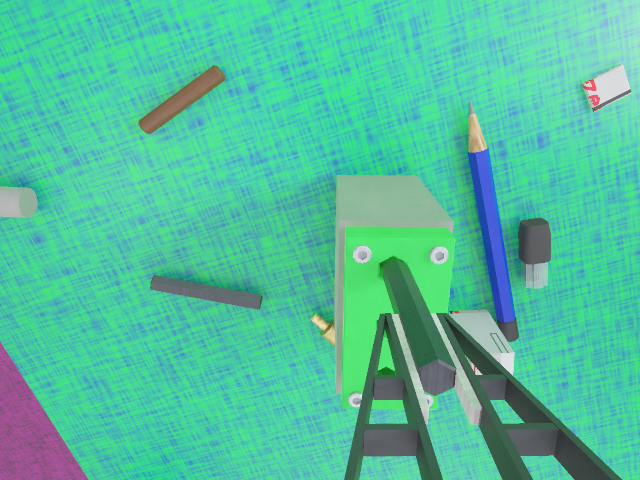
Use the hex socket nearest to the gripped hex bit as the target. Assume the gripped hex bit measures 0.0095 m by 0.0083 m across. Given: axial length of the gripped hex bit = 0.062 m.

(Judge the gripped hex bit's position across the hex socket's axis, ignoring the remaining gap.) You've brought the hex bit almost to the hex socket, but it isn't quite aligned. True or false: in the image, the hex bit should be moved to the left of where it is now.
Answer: True
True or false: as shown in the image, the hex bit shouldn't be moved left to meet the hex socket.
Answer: False
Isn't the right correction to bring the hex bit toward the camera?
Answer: No
